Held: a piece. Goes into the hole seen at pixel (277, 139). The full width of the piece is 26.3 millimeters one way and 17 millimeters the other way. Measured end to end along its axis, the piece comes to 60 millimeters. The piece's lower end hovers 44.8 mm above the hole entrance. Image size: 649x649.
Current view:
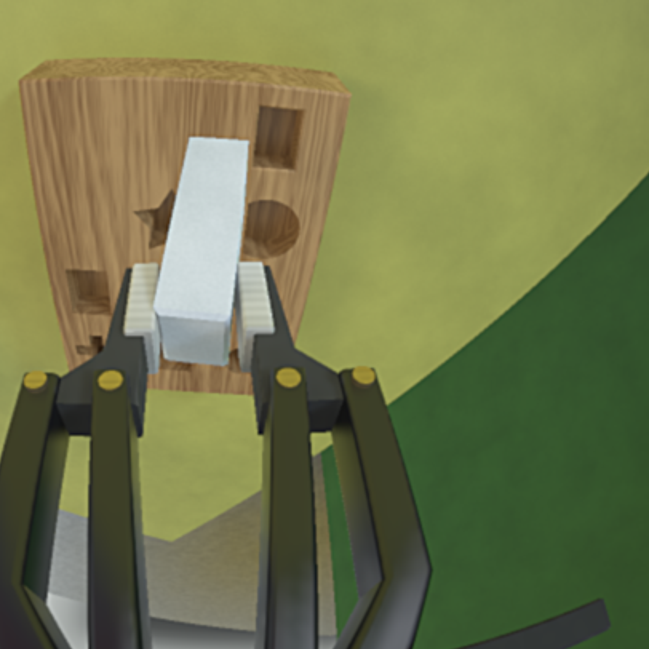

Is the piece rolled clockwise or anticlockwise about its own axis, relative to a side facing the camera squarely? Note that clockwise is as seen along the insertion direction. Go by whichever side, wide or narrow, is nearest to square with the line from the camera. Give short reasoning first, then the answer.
Across its tip, its midline runs from [196, 167] to [242, 170]
Square to the camera, that would run from [196, 165] to [242, 172]
So it's rolled about 6° anticlockwise
Answer: Anticlockwise

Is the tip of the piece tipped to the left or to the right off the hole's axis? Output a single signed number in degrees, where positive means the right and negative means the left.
8

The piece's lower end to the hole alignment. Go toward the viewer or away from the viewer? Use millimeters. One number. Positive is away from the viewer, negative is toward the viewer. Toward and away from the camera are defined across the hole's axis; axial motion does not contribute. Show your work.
Tip at [219, 168], hole at [277, 139]
Gap along the axis ≈ 44.8 mm
Pushed straight in, it lands at [220, 120]
Its miss has a component of 25.0 px toward the viewer
Scale that way ≈ 2.31 px/mm
Offset = 25.0 / 2.31 = 10.8 mm
Answer: 10.8

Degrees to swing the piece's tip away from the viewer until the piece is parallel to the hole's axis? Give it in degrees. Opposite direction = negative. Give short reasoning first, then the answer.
Tip at [219, 168]
50 mm back along its center line: [198, 305]
If it were straight, that would be at [216, 263]
The difference has a component of 46.5 px away from the viewer
At about 3.29 px/mm, that's 46.5 / 3.29 = 14.1 mm
Its tail end leans asin(14.1 / 50) = 16° that way, so its tip points toward the viewer
Answer: 16
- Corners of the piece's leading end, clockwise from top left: [194, 137], [244, 141], [241, 196], [197, 193]
